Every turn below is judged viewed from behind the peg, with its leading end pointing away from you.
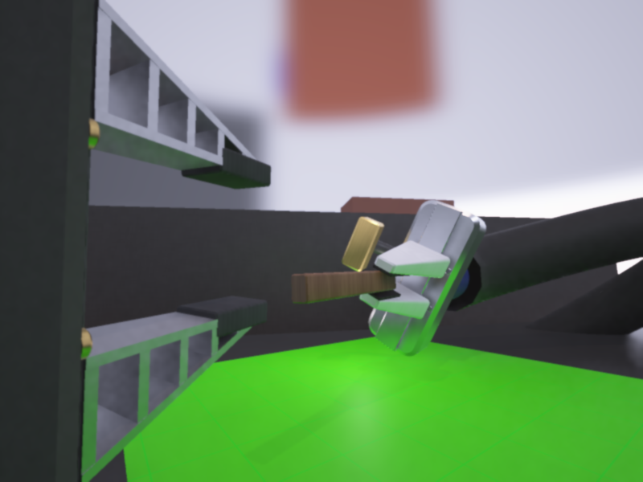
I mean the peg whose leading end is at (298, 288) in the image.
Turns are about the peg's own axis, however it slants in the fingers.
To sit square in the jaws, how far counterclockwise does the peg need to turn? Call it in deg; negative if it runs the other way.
29
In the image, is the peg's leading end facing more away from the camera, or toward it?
Toward
